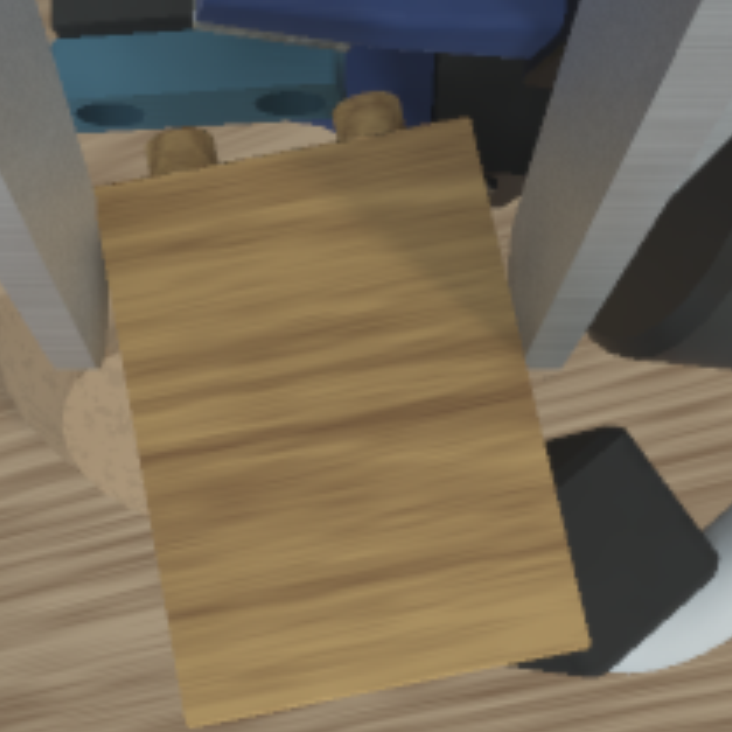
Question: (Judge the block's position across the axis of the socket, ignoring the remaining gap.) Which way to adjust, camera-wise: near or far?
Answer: Far.
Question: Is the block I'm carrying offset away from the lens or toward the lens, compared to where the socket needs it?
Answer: It's offset toward the lens.
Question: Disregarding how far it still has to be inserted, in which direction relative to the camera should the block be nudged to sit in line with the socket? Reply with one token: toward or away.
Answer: away
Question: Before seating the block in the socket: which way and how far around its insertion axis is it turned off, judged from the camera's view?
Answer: clockwise 8.1°
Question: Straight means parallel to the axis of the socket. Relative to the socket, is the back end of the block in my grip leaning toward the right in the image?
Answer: Yes
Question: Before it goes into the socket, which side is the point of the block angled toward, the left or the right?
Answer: It's angled toward the left.
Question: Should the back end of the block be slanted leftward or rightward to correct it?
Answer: It should be slanted leftward.
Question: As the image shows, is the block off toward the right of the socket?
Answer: Yes
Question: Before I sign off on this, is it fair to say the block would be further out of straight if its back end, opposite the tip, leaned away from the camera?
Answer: No
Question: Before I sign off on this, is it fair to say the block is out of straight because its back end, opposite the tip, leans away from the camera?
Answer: No
